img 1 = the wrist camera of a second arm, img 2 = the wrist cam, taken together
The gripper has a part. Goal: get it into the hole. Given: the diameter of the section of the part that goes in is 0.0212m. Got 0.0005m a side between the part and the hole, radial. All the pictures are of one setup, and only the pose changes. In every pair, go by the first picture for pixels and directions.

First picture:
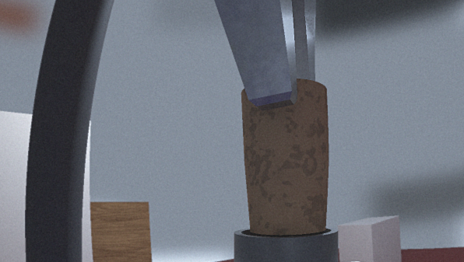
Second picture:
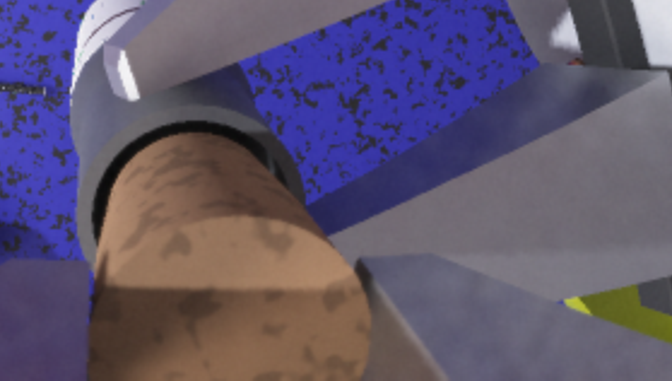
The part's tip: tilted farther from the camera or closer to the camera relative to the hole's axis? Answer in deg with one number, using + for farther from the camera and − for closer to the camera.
0
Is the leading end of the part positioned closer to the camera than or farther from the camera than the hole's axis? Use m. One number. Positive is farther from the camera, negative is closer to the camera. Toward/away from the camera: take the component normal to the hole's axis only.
0.000
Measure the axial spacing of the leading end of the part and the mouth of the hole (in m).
0.000

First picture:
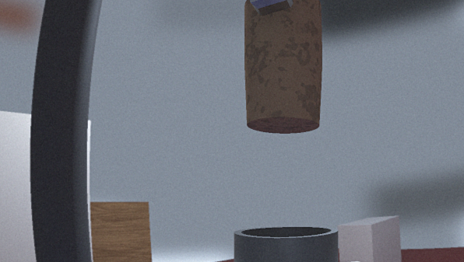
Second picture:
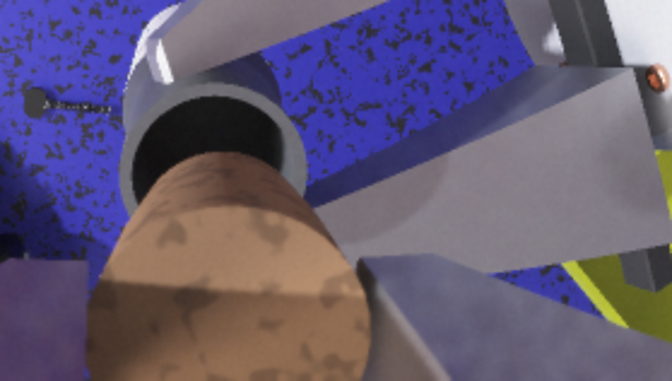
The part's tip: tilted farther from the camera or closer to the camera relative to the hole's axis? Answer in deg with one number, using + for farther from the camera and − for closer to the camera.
-1
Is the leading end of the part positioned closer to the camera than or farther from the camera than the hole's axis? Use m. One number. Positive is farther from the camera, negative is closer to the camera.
0.000
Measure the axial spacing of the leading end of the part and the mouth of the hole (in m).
0.027

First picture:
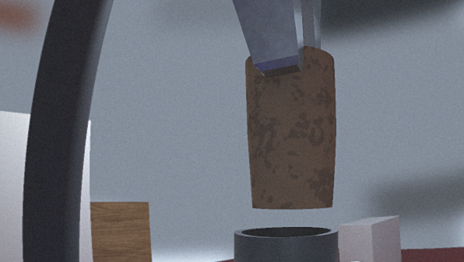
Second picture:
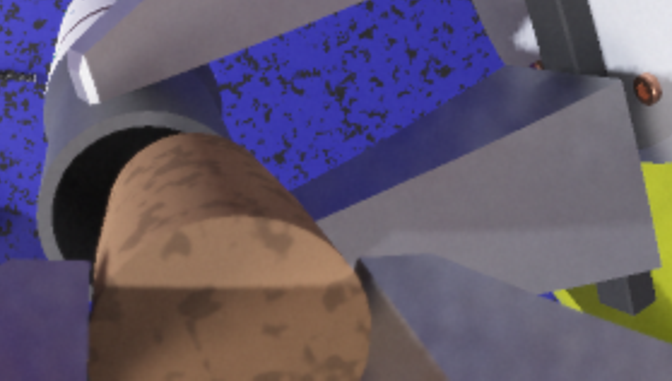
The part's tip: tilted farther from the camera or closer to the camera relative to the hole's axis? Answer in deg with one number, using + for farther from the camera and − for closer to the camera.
0
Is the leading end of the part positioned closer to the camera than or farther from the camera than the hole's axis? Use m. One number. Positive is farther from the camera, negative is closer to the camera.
-0.005
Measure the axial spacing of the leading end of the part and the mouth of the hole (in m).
0.006

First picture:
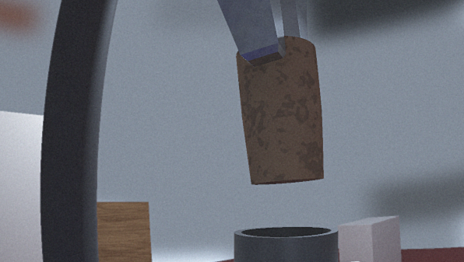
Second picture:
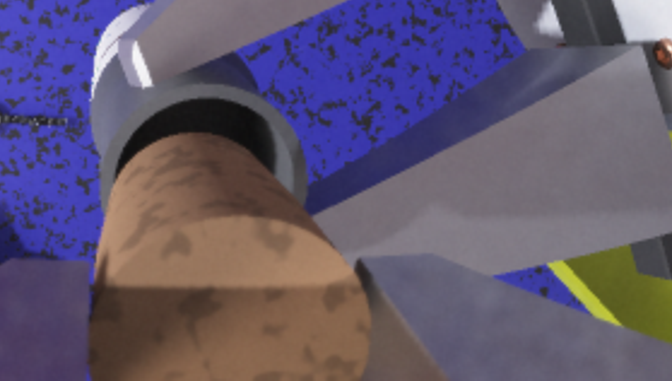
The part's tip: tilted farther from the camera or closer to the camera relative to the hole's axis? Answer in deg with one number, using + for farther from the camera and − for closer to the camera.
0
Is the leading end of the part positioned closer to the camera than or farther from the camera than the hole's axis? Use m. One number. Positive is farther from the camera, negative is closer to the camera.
+0.002
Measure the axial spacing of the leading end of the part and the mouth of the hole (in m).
0.012

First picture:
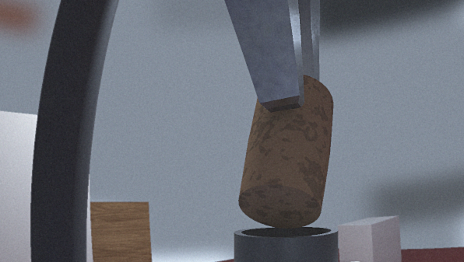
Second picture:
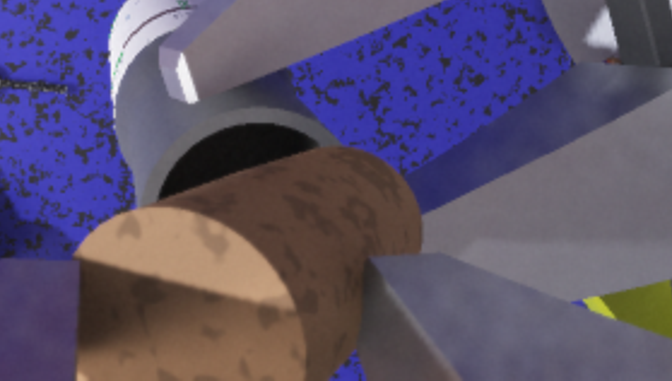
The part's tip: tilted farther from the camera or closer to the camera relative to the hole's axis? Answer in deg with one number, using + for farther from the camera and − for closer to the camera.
-34
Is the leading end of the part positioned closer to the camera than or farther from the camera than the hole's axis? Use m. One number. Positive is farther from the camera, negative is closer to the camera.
-0.008
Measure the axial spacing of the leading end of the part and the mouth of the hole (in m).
0.006

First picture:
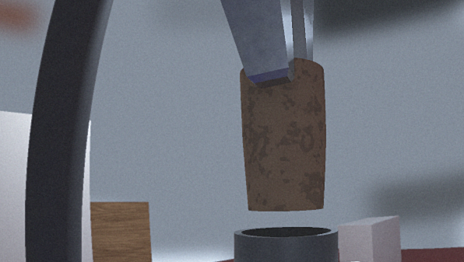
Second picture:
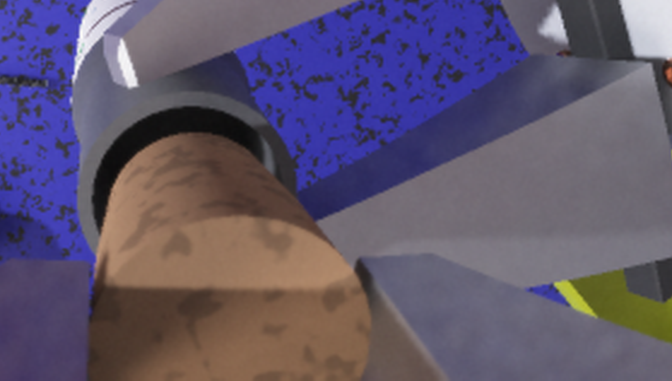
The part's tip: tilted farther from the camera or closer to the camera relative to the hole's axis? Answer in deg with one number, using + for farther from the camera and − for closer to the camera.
0
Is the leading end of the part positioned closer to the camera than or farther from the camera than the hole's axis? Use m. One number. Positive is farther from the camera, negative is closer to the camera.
0.000
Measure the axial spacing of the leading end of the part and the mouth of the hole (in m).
0.005
